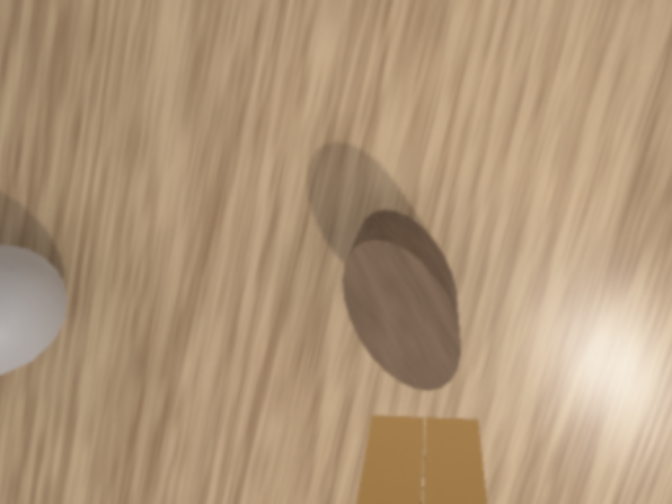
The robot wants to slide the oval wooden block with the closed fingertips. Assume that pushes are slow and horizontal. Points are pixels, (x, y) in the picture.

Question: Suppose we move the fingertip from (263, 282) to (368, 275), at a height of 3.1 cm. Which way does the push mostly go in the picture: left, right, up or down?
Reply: right

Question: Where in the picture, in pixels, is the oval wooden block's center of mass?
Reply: (405, 294)

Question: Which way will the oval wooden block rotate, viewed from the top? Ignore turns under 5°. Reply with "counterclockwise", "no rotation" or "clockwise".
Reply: clockwise
